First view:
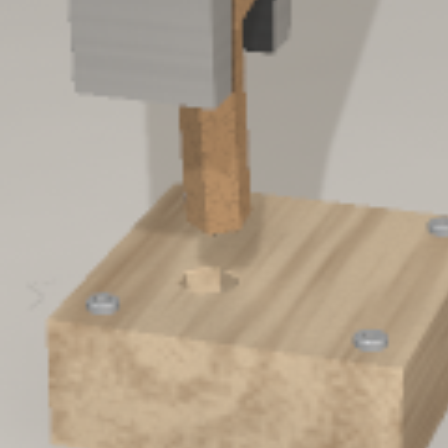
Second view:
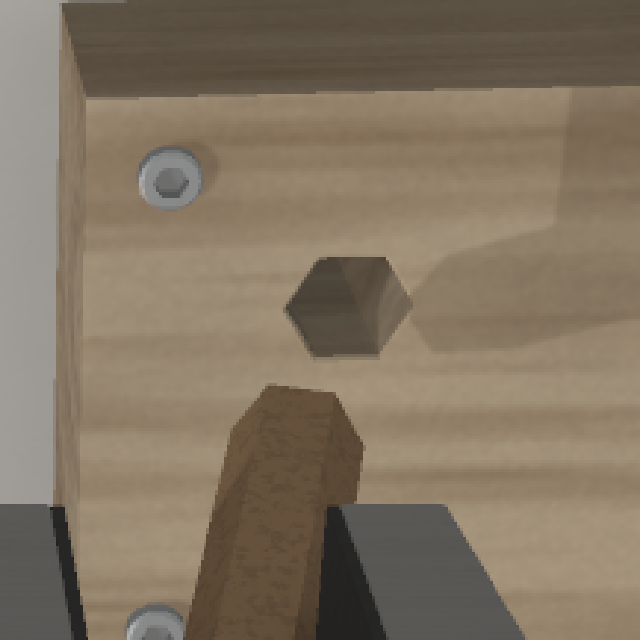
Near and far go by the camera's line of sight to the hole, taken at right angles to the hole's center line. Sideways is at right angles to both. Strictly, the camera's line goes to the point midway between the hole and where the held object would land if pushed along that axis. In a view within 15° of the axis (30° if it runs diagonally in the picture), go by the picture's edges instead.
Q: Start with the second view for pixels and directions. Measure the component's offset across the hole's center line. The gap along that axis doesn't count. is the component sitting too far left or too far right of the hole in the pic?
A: too far left

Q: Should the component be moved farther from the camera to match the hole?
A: No

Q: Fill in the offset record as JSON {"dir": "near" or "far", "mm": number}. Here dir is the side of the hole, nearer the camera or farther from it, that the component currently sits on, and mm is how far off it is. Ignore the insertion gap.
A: {"dir": "far", "mm": 1}

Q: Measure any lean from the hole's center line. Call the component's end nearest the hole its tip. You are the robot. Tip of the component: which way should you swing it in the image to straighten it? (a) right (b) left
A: b

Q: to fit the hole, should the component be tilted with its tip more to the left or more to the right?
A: left

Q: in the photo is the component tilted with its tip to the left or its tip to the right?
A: right
